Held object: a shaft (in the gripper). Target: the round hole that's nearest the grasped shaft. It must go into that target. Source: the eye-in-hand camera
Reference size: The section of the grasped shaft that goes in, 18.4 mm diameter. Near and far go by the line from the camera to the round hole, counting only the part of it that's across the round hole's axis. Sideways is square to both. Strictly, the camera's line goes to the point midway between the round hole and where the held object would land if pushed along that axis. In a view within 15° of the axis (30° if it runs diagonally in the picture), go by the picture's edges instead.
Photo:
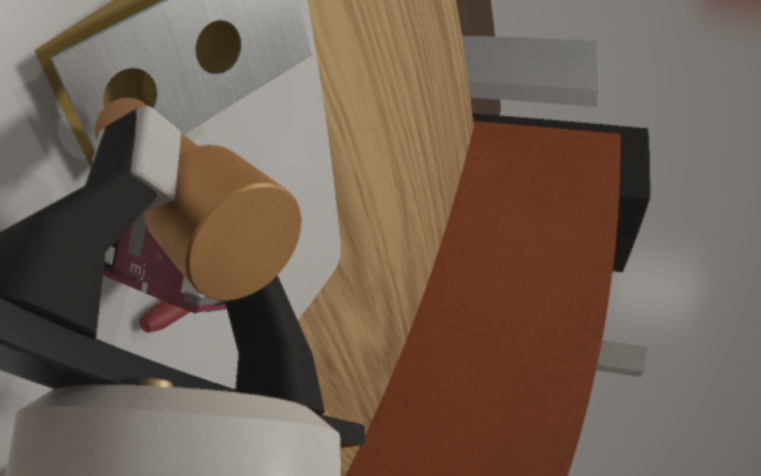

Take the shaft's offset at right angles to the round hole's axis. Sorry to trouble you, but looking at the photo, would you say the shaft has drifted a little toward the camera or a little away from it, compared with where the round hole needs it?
toward
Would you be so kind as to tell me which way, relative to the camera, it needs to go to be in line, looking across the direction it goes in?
Away from the camera
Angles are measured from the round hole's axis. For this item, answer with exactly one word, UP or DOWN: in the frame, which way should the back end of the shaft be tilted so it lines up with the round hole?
UP
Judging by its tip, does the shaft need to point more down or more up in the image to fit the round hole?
down
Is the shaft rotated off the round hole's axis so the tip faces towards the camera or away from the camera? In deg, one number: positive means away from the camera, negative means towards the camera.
+1.8
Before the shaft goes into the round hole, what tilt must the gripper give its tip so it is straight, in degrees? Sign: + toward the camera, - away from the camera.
+1.8°
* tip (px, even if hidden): (122, 125)
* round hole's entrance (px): (130, 97)
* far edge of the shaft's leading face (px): (140, 136)
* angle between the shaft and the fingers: 39.8°
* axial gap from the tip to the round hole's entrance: 14.2 mm
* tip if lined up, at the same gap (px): (150, 107)
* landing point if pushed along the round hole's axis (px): (104, 113)
